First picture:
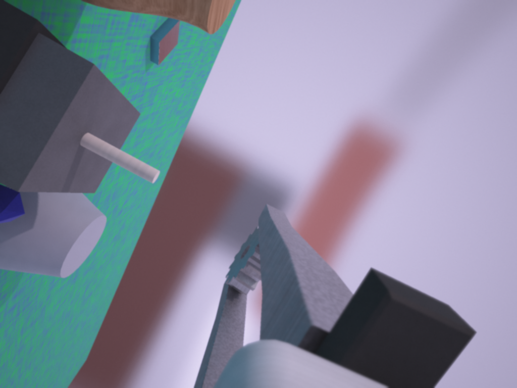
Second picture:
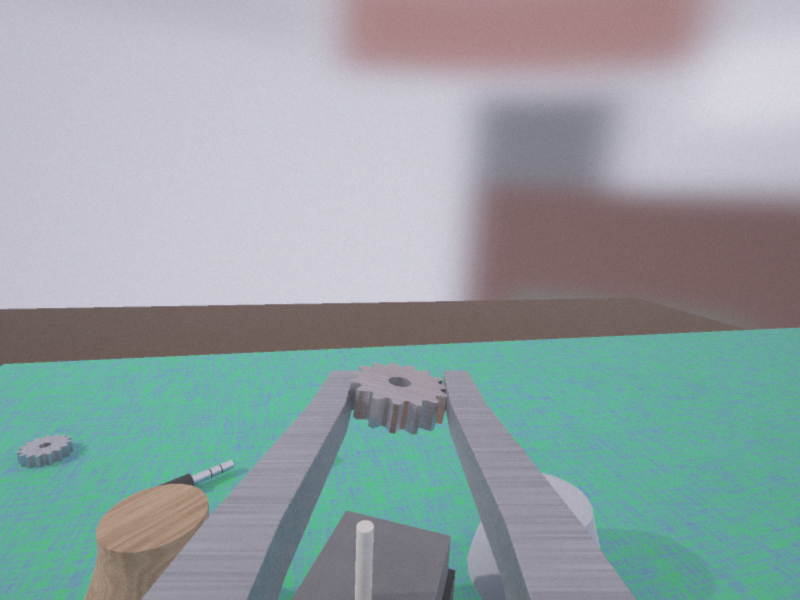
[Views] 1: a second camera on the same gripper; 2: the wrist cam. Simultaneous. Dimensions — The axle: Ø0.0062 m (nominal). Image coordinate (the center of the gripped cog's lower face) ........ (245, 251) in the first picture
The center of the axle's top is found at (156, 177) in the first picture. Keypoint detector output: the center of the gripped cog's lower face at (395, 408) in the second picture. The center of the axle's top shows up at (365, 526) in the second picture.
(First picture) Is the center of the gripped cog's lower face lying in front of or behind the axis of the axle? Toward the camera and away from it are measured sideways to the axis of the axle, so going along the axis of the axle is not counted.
In front
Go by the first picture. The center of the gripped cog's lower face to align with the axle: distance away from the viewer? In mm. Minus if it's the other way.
2.6
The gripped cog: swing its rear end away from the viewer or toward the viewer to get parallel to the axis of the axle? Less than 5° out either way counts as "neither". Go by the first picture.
neither
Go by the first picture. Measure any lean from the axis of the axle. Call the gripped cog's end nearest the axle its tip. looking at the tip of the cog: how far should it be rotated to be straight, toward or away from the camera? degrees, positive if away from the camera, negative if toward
+2.1°
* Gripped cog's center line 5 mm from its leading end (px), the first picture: (254, 257)
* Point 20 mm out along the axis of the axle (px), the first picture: (196, 198)
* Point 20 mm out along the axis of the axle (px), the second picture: (366, 478)
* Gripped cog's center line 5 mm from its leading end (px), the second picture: (397, 393)
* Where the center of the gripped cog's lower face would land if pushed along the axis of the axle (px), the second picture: (389, 540)
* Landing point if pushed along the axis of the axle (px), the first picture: (142, 198)
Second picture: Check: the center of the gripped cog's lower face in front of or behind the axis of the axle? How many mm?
6.5 mm in front
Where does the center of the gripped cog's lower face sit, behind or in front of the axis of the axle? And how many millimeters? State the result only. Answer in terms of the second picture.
6.5 mm in front
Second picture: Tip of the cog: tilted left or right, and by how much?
Left by 6.3°
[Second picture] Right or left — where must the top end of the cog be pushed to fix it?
It must be pushed to the left.
